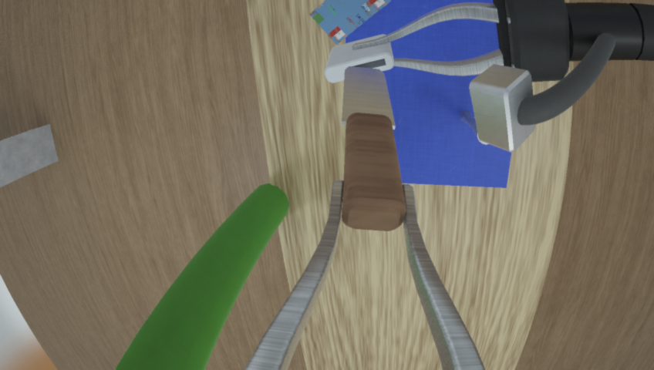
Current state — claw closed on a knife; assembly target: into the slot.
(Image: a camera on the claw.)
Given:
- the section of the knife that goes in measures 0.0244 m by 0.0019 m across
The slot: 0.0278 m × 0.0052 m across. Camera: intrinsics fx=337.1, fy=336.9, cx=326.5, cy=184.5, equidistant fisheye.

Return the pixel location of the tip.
(364, 68)

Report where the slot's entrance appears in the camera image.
(366, 66)

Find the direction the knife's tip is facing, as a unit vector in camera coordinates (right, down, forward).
[0.07, -0.65, 0.76]

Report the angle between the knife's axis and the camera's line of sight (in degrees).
21°

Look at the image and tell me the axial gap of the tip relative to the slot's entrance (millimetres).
22.7 mm

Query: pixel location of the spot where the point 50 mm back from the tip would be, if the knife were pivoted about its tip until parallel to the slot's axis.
(362, 103)

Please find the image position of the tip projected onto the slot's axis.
(366, 78)

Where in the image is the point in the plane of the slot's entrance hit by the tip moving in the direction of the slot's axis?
(364, 56)

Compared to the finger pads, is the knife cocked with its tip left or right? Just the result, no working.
left

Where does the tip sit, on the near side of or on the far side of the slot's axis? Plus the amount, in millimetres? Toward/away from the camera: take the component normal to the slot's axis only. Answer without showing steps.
near side, 7.2 mm

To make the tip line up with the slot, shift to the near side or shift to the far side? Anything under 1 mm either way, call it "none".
far side

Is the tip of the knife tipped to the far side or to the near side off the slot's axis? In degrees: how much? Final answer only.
0°

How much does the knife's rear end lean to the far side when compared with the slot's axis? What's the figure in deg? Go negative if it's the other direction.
0

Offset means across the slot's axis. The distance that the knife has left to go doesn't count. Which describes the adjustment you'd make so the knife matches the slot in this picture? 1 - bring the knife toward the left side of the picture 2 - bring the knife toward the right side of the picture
2

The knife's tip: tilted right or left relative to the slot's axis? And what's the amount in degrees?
left, 2°

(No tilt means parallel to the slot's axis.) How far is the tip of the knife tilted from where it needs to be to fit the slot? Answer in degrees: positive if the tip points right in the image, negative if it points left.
-2°

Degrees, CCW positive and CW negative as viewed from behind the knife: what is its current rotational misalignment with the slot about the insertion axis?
-21°

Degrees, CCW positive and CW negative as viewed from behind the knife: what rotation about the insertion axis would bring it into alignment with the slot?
21°
